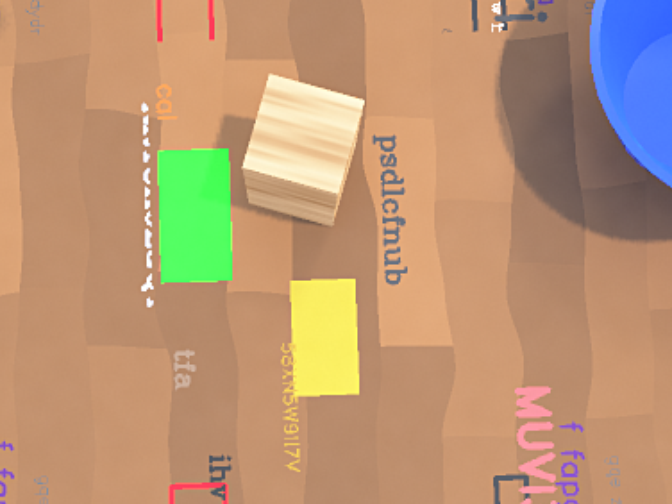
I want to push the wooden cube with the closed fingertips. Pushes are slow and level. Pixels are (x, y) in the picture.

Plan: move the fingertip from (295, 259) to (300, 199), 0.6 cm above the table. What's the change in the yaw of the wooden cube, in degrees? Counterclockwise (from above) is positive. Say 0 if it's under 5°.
0
